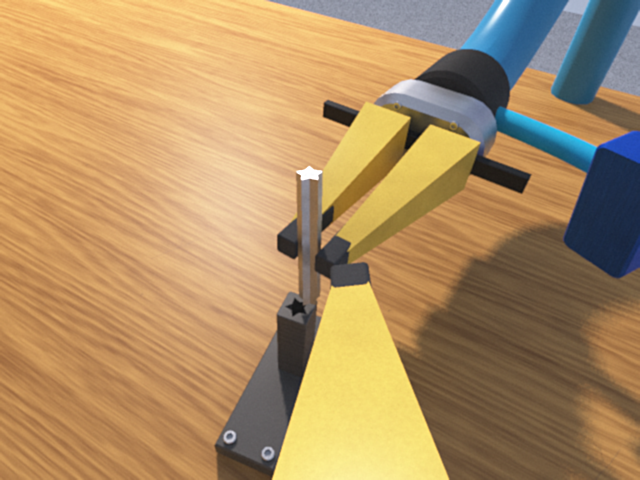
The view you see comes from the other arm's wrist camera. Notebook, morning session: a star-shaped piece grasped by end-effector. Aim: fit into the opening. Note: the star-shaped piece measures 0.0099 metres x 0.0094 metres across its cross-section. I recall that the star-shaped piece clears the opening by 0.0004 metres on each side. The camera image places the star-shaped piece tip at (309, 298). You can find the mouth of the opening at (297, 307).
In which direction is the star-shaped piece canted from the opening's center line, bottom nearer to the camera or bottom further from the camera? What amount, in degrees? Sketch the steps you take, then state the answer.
Bottom at (309, 298)
50 mm back along its center line: (309, 209)
If it were straight, that would be at (314, 218)
The difference has a component of 8.7 px further from the camera
At about 1.71 px/mm, that's 8.7 / 1.71 = 5.1 mm
Its top leans asin(5.1 / 50) = 6° that way, so its bottom points nearer to the camera
Answer: Nearer, 6°
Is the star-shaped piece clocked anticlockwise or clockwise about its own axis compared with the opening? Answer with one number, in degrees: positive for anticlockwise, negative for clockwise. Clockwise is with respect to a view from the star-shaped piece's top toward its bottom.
-13
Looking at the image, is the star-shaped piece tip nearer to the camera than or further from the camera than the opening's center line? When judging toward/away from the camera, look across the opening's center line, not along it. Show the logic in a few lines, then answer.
Bottom at (309, 298), opening at (297, 307)
Gap along the axis ≈ 5.5 mm
Pushed straight in, it lands at (309, 306)
Its miss has a component of 1.8 px further from the camera
Scale that way ≈ 1.73 px/mm
Offset = 1.8 / 1.73 = 1.0 mm
Answer: Further
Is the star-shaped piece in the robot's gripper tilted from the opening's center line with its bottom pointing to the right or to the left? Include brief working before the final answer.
Bottom at (309, 298)
50 mm back along its center line: (309, 209)
If it were straight, that would be at (314, 218)
The difference has a component of 5.3 px to the left
At about 2.59 px/mm, that's 5.3 / 2.59 = 2.0 mm
Its top leans asin(2.0 / 50) = 2° that way, so its bottom points to the right
Answer: Right
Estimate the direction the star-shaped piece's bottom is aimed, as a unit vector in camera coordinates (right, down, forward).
[-0.01, 0.78, 0.63]
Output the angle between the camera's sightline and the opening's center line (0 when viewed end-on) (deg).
37°
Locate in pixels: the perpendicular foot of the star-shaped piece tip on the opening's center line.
(297, 300)
